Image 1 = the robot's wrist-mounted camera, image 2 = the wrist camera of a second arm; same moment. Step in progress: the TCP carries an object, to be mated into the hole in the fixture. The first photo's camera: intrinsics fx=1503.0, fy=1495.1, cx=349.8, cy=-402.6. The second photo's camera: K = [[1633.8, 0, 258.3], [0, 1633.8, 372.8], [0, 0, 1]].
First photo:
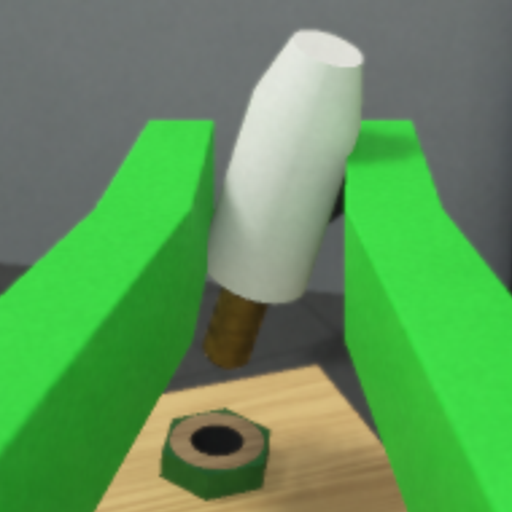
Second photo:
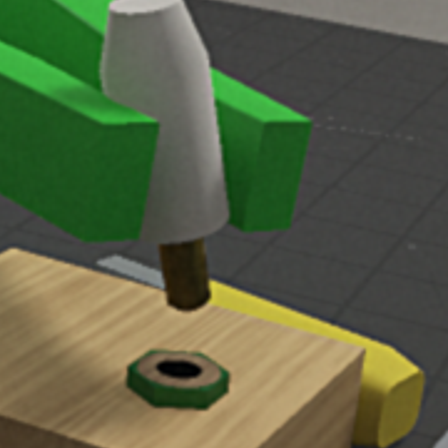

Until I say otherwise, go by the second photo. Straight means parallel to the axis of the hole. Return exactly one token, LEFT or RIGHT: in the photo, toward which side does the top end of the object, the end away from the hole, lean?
LEFT

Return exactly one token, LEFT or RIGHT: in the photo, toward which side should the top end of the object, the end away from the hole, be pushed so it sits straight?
RIGHT

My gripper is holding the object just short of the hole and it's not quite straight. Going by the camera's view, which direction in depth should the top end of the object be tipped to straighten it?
Away from the camera
